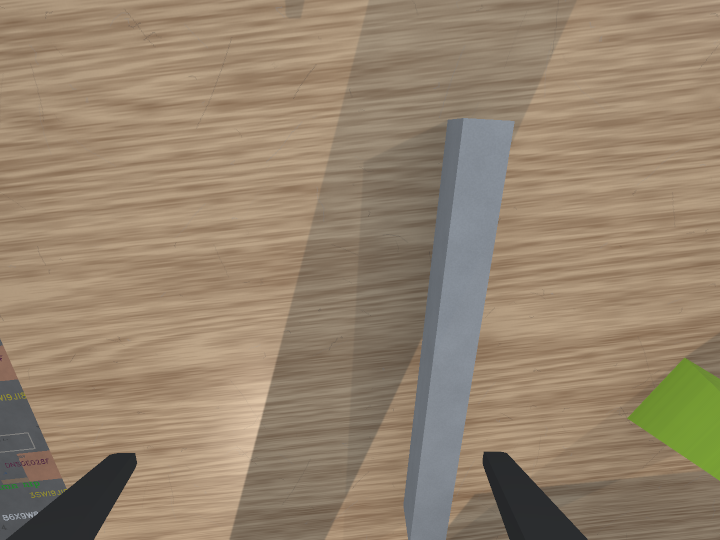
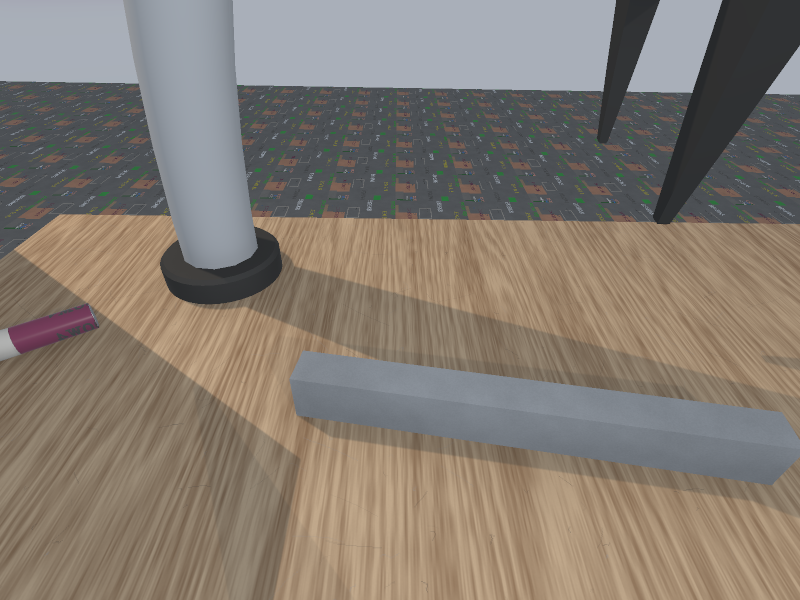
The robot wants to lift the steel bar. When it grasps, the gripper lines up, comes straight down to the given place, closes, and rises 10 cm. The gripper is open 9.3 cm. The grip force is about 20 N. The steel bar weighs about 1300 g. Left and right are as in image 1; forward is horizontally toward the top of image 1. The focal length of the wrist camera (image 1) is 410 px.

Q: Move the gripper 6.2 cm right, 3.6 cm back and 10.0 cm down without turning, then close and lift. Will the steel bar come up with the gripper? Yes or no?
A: Yes

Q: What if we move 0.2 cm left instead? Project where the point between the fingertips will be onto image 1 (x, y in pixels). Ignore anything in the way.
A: (305, 457)
